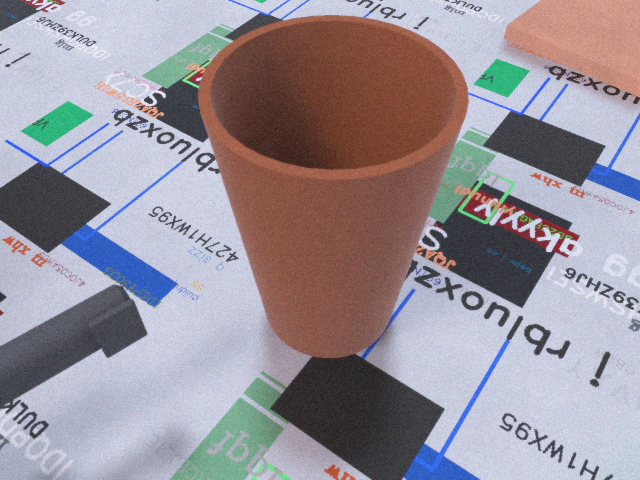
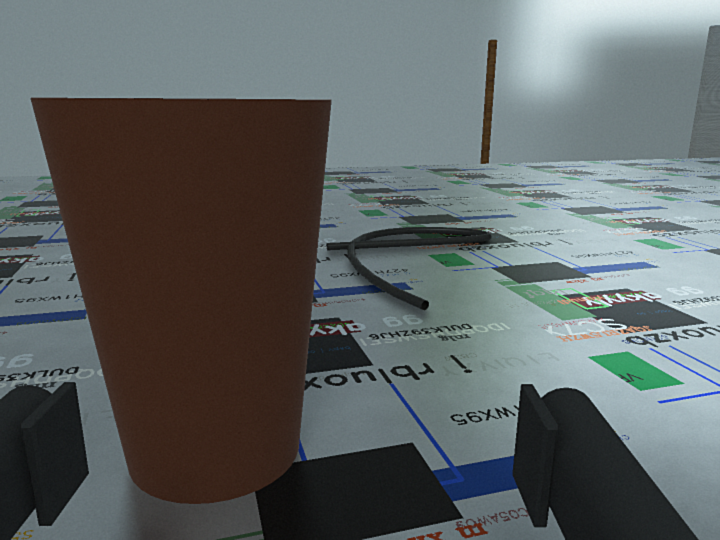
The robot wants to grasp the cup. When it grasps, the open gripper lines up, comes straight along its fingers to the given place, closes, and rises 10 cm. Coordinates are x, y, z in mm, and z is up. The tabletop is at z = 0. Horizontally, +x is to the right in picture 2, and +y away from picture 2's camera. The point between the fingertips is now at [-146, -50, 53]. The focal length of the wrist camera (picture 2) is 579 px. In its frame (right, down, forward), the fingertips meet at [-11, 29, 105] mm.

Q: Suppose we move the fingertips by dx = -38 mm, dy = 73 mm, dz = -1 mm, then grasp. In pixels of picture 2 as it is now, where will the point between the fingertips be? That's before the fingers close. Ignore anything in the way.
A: [199, 297]

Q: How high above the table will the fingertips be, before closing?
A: 52 mm

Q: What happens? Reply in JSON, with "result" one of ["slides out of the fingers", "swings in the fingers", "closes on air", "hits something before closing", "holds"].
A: {"result": "holds"}

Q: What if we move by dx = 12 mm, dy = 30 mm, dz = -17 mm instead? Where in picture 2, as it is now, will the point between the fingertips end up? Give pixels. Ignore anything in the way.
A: [363, 422]

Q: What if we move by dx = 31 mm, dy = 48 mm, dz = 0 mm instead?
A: [437, 328]
